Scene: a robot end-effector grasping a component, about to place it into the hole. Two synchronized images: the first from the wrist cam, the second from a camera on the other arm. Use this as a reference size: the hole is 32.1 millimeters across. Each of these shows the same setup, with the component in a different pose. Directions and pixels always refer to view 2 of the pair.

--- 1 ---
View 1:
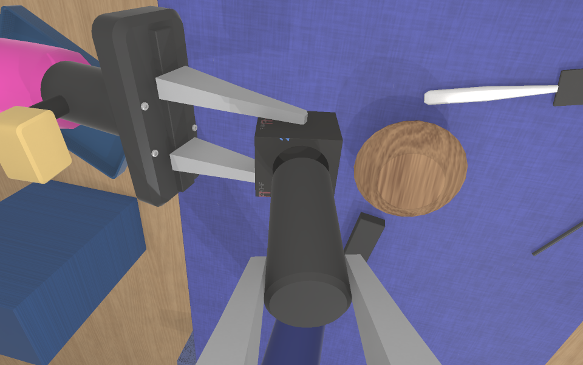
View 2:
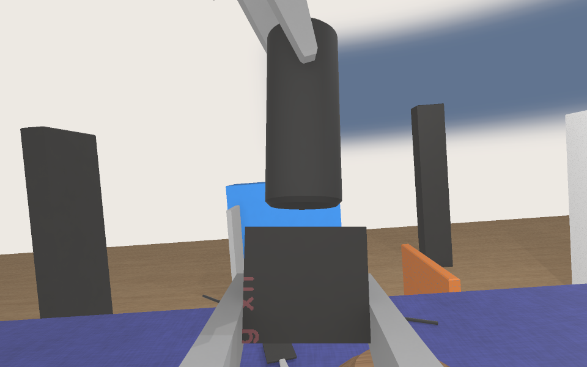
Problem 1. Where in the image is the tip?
[303, 206]
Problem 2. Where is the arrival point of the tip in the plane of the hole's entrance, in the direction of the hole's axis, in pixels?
[303, 230]

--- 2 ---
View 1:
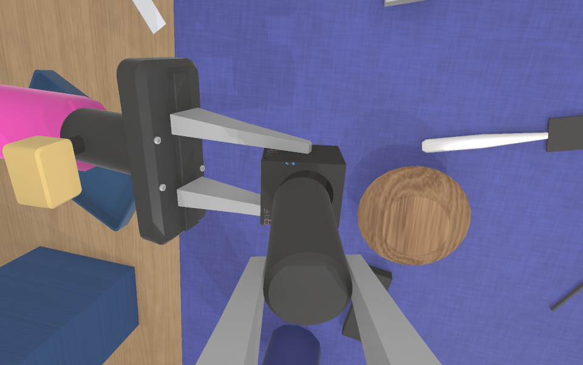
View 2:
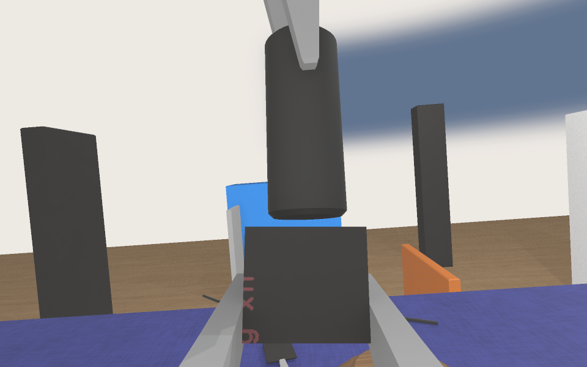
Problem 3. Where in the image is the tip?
[307, 217]
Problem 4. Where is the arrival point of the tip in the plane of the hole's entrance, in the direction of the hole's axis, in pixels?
[307, 229]

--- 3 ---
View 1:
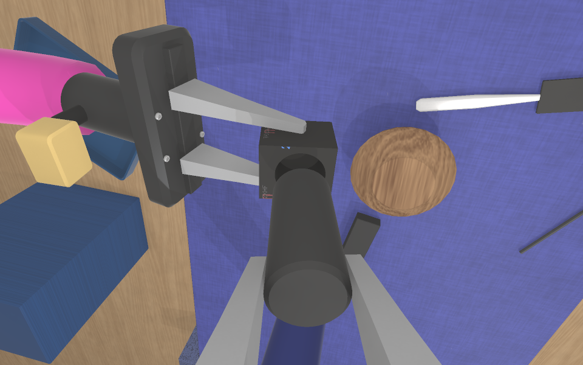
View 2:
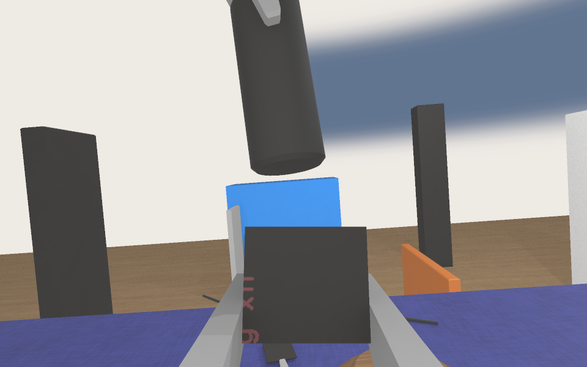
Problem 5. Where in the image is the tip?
[288, 167]
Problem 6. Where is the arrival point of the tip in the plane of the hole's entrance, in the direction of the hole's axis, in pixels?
[288, 230]

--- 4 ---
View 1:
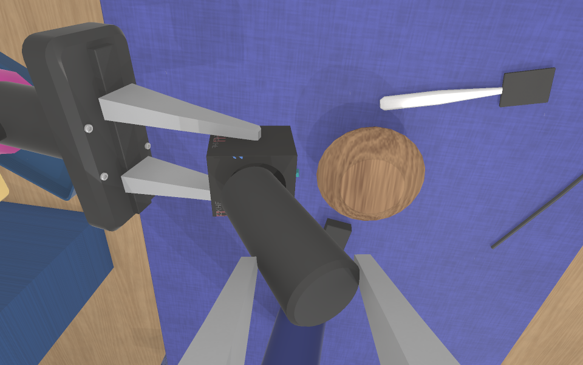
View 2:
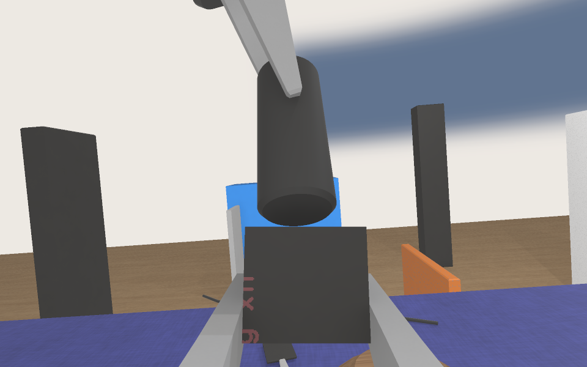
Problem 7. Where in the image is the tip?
[297, 211]
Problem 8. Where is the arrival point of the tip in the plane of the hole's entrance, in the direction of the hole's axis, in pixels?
[297, 229]
